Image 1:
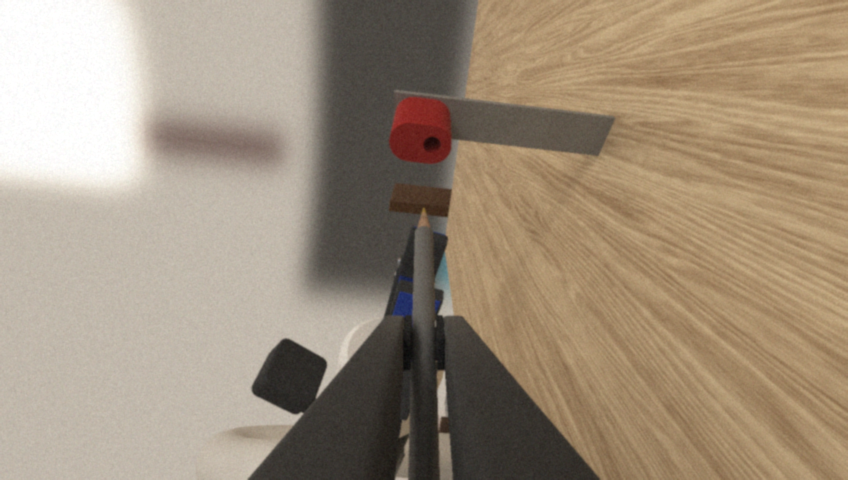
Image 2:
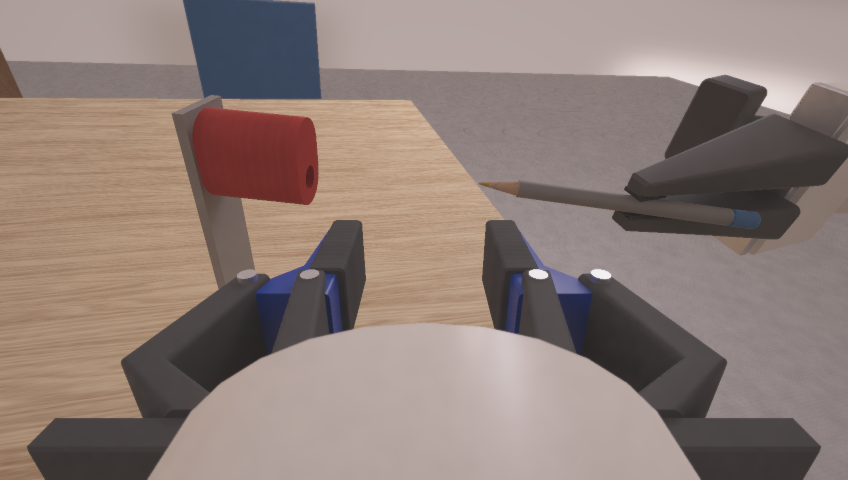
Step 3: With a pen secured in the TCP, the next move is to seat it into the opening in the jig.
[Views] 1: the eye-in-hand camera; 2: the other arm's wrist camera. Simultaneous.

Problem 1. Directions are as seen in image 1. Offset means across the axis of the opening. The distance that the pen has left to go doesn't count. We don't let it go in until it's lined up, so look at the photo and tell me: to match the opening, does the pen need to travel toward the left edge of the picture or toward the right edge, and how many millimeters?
Toward the right edge, 2.5 mm
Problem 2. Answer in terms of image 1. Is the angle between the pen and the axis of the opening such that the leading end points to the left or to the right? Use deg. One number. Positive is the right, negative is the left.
-2.0
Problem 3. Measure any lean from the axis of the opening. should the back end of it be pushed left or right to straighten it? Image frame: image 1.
left
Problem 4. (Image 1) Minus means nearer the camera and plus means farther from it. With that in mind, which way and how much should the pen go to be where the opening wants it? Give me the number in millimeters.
+5.7 mm
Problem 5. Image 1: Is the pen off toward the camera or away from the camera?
toward the camera
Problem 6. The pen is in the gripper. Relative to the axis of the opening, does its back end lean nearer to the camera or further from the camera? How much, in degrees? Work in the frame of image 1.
0.0 degrees
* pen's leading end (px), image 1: [424, 208]
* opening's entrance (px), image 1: [432, 144]
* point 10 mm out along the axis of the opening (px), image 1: [431, 152]
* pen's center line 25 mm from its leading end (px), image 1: [424, 246]
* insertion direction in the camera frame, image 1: [0.04, -0.65, 0.76]
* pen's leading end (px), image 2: [478, 183]
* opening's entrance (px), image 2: [310, 177]
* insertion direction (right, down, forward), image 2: [-0.99, -0.11, 0.04]
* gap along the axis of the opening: 72.5 mm
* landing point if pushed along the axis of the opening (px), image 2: [313, 166]
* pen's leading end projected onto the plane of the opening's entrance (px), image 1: [428, 135]
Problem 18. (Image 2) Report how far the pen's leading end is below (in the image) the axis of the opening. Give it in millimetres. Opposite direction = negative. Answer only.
-5.0
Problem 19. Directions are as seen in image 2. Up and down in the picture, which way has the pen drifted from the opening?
Up
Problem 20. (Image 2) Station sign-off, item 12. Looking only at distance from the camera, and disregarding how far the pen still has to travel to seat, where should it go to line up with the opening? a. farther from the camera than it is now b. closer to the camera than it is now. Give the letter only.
b
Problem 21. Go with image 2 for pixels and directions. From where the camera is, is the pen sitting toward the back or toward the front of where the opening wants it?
back
